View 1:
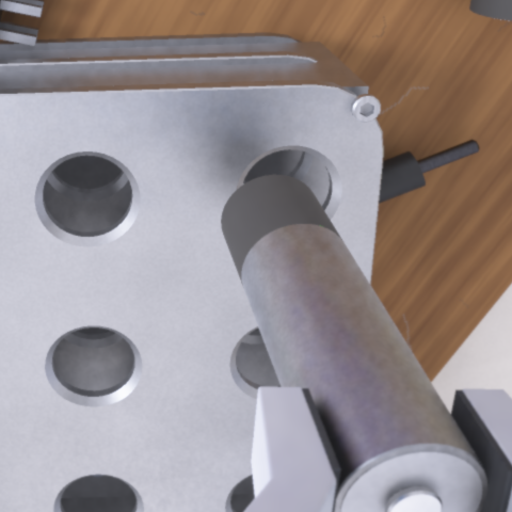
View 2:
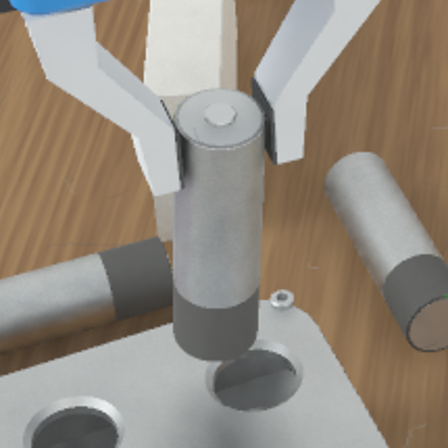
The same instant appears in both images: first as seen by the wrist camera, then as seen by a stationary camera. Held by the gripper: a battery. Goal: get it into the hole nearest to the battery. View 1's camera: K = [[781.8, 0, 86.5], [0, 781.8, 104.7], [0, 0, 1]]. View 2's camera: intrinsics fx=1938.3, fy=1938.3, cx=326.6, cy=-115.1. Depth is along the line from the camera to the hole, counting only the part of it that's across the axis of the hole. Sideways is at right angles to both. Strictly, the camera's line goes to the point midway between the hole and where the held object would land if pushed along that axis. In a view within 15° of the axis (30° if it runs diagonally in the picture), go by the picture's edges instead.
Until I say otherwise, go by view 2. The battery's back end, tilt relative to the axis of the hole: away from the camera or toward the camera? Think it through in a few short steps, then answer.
If it were straight, the battery would be seen about 46° from end-on
It's seen about 42° from end-on
Its back end leans 46 - 42 = 4° toward the camera, so its leading end points away from the camera
So: toward

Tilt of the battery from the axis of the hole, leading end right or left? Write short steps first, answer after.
Leading end at (215,330)
50 mm back along its center line: (218,181)
If it were straight, that would be at (200,172)
The difference has a component of 17.5 px right
At about 4.29 px/mm, that's 17.5 / 4.29 = 4.1 mm
Its back end leans asin(4.1 / 50) = 5° that way, so its leading end points left
So: left
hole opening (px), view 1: (288,194)
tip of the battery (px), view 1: (269,216)
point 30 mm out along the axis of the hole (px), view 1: (324,261)
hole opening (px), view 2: (254,375)
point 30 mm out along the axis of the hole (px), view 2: (246,285)
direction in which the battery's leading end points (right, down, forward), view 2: [-0.05, 0.82, 0.57]
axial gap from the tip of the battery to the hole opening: 16.1 mm
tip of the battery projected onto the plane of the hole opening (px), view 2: (220,377)
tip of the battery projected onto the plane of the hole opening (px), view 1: (254,184)

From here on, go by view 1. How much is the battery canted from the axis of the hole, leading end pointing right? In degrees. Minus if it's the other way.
-1
